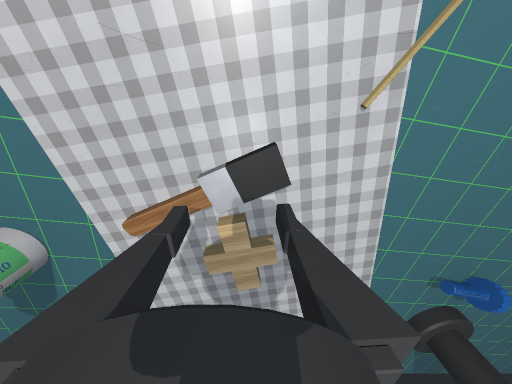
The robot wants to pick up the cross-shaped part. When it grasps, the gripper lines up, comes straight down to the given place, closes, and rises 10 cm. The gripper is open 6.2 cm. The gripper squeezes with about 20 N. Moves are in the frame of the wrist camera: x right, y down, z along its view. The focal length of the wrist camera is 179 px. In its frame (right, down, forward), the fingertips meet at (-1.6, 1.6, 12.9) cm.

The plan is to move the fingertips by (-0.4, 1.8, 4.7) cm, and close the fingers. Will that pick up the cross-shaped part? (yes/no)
yes

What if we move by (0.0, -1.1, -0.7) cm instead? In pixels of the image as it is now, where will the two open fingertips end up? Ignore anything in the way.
(185, 200) and (276, 198)

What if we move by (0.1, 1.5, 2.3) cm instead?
(200, 229) and (274, 227)

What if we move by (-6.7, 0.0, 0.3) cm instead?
(99, 214) and (185, 213)
